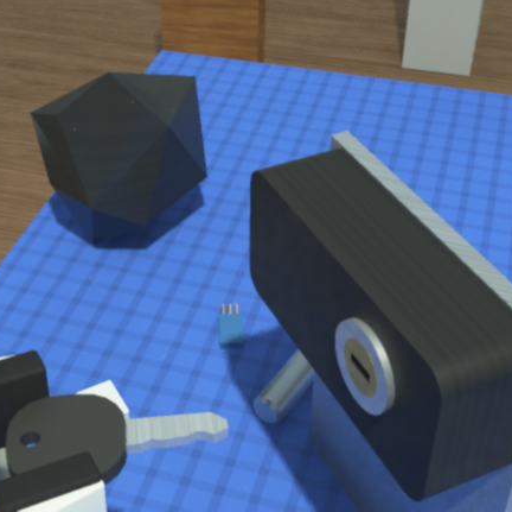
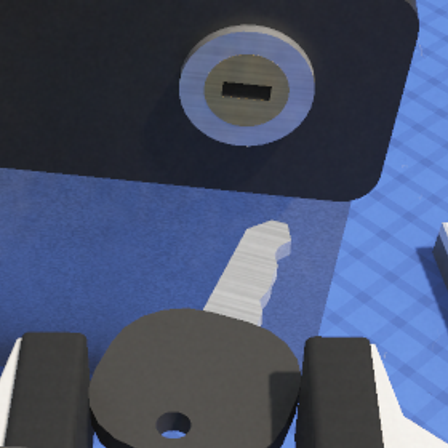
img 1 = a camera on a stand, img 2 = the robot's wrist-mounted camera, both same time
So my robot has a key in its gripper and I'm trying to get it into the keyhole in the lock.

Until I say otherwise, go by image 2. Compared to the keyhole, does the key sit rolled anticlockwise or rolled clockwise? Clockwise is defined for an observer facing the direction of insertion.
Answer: anticlockwise

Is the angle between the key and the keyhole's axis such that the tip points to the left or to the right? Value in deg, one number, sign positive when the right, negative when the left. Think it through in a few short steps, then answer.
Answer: Tip at (279, 228)
30 mm back along its center line: (200, 381)
If it were straight, that would be at (278, 397)
The difference has a component of 77.9 px to the left
At about 8.44 px/mm, that's 77.9 / 8.44 = 9.2 mm
Its rear end leans asin(9.2 / 30) = 18° that way, so its tip points to the right
Final answer: 18

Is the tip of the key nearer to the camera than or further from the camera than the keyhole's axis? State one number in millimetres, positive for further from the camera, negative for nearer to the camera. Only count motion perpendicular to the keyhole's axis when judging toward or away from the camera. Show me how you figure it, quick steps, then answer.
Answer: Image 2: tip at (279, 228), keyhole at (246, 91)
Image 1: tip at (227, 427), keyhole at (360, 367)
Let g be the gap along the axis, d the offset away from image 2's camera, and s the offset to the right in image 2
s ≈ 5.1 mm
In image 2 it looks 17.9 mm out along the axis: 0.57 g + 0.82 d - 0.02 s = 17.9
In image 1 it looks 28.7 mm out along the axis: 0.91 g + 0.29 d - 0.29 s = 28.7
Solving: g = 33.6 mm, d = -1.4 mm
Final answer: -1.4
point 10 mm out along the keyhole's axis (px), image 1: (319, 381)
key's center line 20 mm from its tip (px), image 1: (127, 436)
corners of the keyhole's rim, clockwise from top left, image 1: (351, 351), (370, 374), (369, 383), (350, 360)
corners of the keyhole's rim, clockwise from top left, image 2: (223, 81), (272, 86), (269, 101), (221, 96)
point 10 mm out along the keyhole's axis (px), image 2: (245, 130)
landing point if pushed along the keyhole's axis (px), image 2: (279, 83)
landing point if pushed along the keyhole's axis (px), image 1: (373, 376)

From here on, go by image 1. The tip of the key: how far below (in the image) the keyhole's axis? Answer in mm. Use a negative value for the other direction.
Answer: 2.6

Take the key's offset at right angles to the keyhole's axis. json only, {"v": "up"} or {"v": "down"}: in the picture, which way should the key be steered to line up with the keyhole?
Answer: {"v": "up"}

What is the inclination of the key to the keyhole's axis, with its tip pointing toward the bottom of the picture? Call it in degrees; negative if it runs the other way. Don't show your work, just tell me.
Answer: 14

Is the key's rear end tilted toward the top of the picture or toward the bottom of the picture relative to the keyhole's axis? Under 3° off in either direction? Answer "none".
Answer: up
